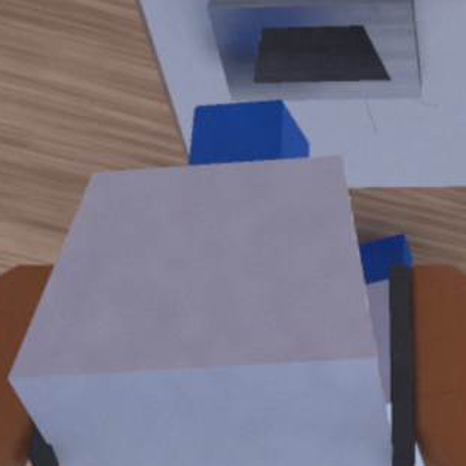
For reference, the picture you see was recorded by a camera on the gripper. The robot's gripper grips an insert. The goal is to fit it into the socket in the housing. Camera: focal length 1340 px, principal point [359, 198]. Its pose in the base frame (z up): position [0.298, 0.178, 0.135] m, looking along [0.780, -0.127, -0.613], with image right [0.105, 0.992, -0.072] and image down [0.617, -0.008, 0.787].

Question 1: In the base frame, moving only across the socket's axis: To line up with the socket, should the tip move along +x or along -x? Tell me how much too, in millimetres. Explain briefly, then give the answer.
Move right ≈ 6.7 mm, along [0.25, 0.97, 0.00]
Move to the far side ≈ -7.8 mm, along [0.97, -0.25, 0.00]
x: 6.7 × 0.25 + -7.8 × 0.97 = -5.9 mm
=> 5.9 mm -x
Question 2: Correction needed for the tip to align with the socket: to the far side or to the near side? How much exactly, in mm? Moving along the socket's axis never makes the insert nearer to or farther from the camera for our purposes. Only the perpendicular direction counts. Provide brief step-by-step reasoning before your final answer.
Tip at [244, 122], socket at [317, 54]
Gap along the axis ≈ 4.4 mm
Pushed straight in, it lands at [249, 93]
Its miss has a component of 48.3 px to the far side
Scale that way ≈ 6.23 px/mm
Offset = 48.3 / 6.23 = 7.8 mm
=> 7.8 mm to the near side
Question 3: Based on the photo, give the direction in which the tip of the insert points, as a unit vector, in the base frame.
[0.00, -0.07, -1.00]
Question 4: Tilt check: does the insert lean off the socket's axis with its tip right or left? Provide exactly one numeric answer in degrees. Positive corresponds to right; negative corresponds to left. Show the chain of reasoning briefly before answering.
Tip at [244, 122]
30 mm back along its center line: [227, 358]
If it were straight, that would be at [205, 359]
The difference has a component of 22.3 px right
At about 10.51 px/mm, that's 22.3 / 10.51 = 2.1 mm
Its rear end leans asin(2.1 / 30) = 4° that way, so its tip points left
=> -4
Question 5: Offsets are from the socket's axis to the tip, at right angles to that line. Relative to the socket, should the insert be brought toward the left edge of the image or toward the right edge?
It should be brought toward the right edge.
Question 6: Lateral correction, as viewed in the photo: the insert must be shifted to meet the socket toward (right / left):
Right
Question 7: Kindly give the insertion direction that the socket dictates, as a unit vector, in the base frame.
[0.00, 0.00, -1.00]
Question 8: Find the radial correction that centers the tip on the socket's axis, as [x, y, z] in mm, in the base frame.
[-5.9, 8.4, 0.0]
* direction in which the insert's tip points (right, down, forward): [0.00, -0.78, 0.62]
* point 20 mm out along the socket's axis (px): [298, 202]
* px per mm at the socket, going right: 9.3
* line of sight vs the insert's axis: 49°
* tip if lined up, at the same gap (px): [313, 84]
